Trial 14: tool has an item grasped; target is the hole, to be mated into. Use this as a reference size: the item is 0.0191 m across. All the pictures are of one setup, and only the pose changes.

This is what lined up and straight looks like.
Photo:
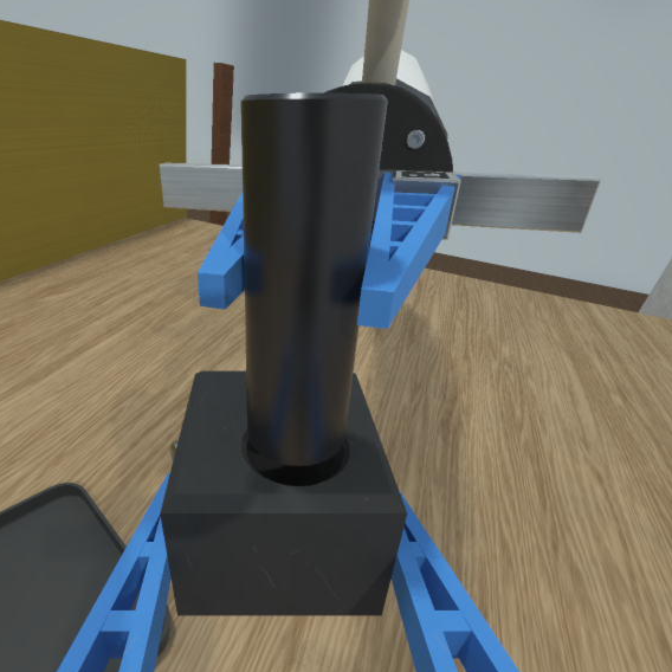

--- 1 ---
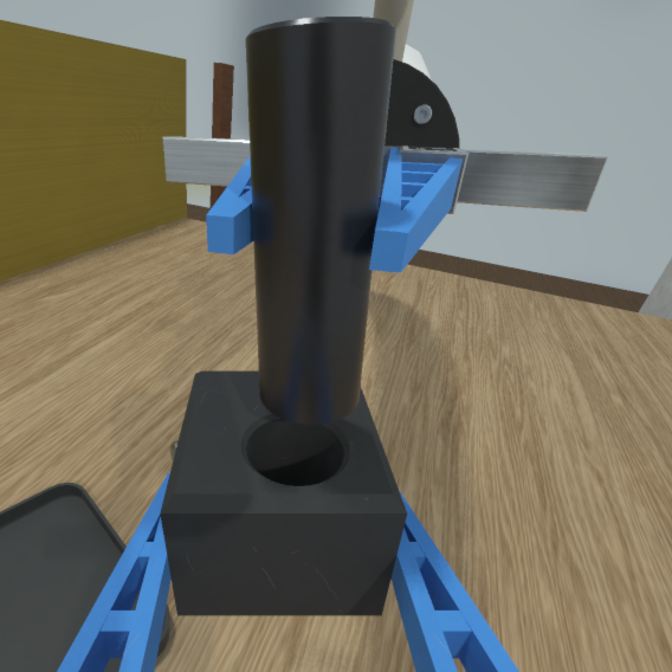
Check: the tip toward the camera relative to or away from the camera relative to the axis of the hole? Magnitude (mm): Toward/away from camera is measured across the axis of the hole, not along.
3 mm away
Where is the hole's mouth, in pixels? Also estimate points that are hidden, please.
(295, 444)
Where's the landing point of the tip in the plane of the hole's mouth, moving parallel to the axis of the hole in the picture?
(305, 436)
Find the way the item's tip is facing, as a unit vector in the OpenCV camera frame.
[0.03, 0.88, 0.48]
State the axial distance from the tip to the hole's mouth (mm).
11

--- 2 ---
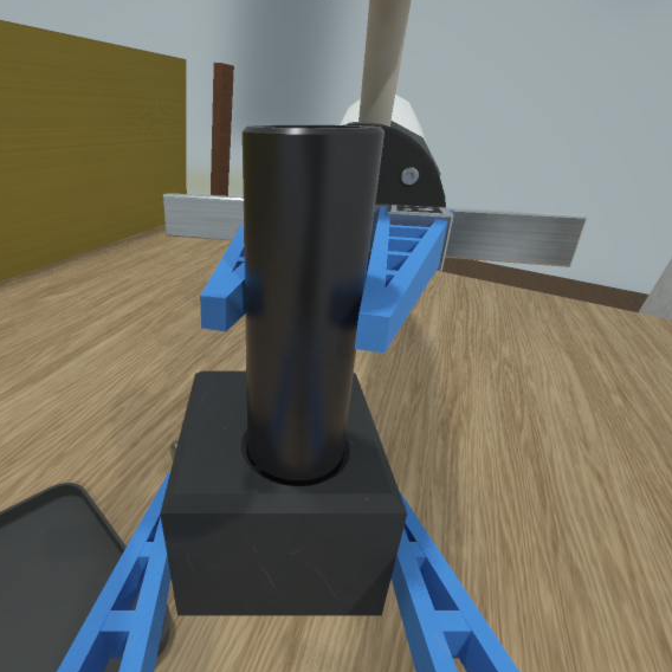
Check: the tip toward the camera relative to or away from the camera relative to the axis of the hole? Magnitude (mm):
0 mm
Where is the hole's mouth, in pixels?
(295, 444)
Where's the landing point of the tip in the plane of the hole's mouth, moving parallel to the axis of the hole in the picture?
(295, 444)
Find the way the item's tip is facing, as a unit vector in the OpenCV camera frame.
[0.00, 0.87, 0.48]
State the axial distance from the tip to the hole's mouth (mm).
0

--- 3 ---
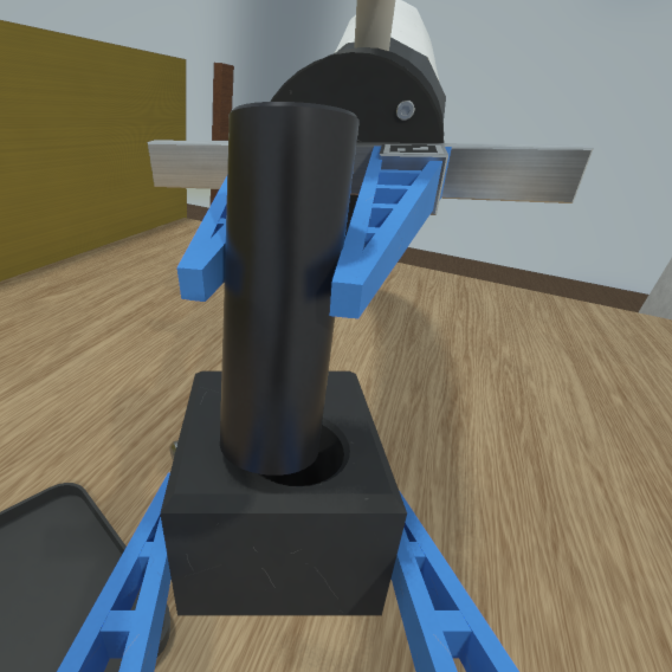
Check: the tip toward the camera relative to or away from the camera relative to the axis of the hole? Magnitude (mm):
3 mm toward
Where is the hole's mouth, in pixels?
(295, 444)
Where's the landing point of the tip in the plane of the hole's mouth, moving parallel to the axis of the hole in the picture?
(269, 453)
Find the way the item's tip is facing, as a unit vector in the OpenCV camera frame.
[-0.06, 0.94, 0.34]
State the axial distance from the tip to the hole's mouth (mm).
2
